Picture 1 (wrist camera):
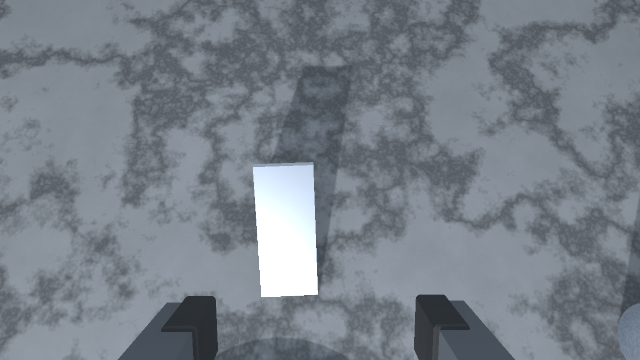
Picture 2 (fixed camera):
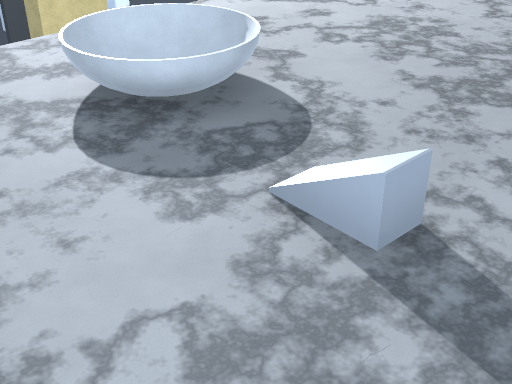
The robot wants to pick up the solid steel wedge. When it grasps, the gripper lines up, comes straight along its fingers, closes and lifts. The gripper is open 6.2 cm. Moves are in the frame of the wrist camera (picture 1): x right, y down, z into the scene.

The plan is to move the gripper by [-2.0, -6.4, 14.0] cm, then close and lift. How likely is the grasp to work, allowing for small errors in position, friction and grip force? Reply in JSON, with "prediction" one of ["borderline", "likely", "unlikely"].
{"prediction": "borderline"}
